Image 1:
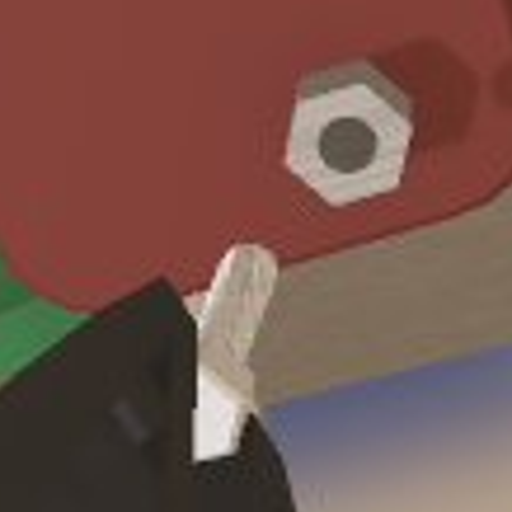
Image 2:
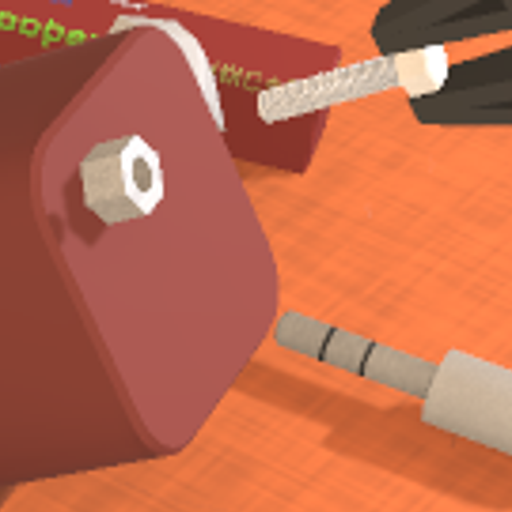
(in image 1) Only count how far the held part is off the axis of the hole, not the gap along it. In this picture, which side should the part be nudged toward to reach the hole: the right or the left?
It should be nudged toward the right.
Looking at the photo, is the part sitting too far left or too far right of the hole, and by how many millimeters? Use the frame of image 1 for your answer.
Too far left, 7 mm
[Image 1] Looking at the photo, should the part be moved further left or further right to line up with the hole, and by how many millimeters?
Further right, 7 mm
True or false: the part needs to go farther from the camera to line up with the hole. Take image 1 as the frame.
False
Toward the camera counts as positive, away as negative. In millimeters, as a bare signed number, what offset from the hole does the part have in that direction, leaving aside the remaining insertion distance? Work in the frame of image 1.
-6
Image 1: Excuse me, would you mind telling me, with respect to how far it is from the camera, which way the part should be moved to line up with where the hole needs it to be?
Nearer the camera
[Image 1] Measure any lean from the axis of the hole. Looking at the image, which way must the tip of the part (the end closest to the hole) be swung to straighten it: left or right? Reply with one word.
left
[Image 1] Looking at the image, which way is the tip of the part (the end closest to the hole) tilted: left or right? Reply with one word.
right
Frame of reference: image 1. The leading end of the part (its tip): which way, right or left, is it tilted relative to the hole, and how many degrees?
Right, 5.9°
